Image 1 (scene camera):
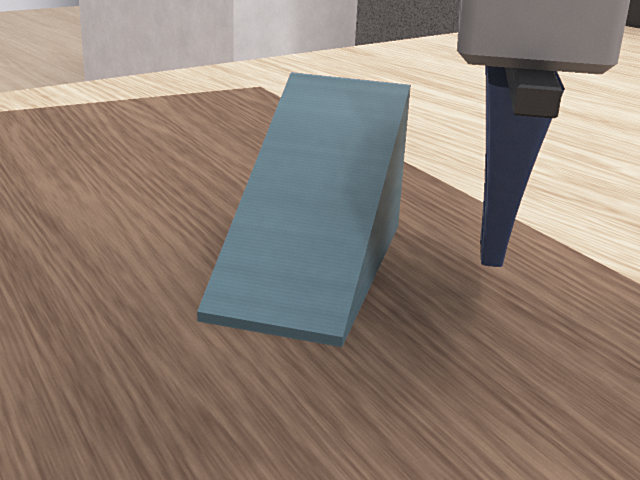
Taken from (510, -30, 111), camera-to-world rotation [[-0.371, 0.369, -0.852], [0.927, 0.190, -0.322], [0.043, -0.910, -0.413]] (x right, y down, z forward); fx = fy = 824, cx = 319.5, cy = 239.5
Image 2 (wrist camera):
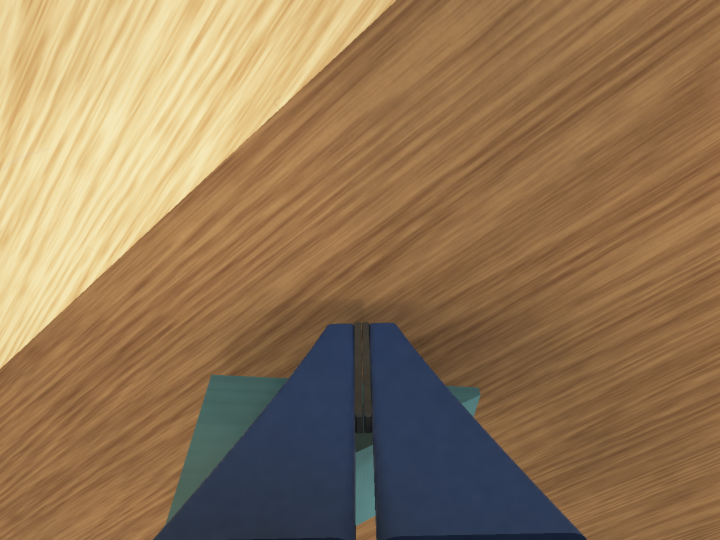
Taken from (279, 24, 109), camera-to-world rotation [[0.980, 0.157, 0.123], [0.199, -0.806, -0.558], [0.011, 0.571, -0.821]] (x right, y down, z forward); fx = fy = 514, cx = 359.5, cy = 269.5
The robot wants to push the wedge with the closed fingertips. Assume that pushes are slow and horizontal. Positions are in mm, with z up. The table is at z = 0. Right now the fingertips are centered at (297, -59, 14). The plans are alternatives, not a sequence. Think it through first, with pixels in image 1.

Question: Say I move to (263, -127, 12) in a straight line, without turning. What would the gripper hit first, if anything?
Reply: Path of the gripper's tip: (490, 255) to (311, 181)
Height above the table: 14 mm to 12 mm
After 31 mm, a finger hits the wedge at (407, 90).
Answer: The wedge

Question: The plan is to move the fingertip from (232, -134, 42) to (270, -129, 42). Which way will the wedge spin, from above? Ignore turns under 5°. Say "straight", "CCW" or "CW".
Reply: Center of mass: (323, 202)
Path: (330, 74) to (301, 100)
Looking along the push, its line passes 14 mm right of the center of mass.
Pushing on the right turns it counterclockwise.
Answer: CCW

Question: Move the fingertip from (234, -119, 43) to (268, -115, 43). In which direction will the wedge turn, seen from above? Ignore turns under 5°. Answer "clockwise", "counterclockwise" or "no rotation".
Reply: Center of mass: (323, 202)
Path: (367, 78) to (345, 101)
The line of the push goes through the center of mass.
That leaves almost no lever to turn it.
Answer: no rotation

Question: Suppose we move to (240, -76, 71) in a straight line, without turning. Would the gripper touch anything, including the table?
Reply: Path of the gripper's tip: (490, 255) to (494, 10)
Height above the table: 14 mm to 71 mm
Nothing is in the way.
Answer: No

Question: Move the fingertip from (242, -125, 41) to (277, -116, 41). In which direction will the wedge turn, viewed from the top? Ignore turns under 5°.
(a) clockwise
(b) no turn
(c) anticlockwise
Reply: Center of mass: (323, 202)
Path: (343, 87) to (331, 114)
The line of the push goes through the center of mass.
That leaves almost no lever to turn it.
Answer: b

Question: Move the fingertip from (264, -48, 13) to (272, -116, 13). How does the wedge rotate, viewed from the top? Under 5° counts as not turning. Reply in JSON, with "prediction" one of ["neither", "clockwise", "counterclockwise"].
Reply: Center of mass: (323, 202)
Path: (546, 222) to (331, 192)
Looking along the push, its line passes 18 mm right of the center of mass.
Pushing on the right turns it counterclockwise.
Answer: {"prediction": "counterclockwise"}

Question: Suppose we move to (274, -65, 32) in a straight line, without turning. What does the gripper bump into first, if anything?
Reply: Path of the gripper's tip: (490, 255) to (491, 166)
Height above the table: 14 mm to 32 mm
Nothing is in the way.
Answer: Nothing

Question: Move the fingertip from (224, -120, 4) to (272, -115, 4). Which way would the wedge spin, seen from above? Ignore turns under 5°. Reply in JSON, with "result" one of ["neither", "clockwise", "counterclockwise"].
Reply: Center of mass: (323, 202)
Path: (365, 173) to (335, 218)
The line of the push goes through the center of mass.
That leaves almost no lever to turn it.
Answer: {"result": "neither"}
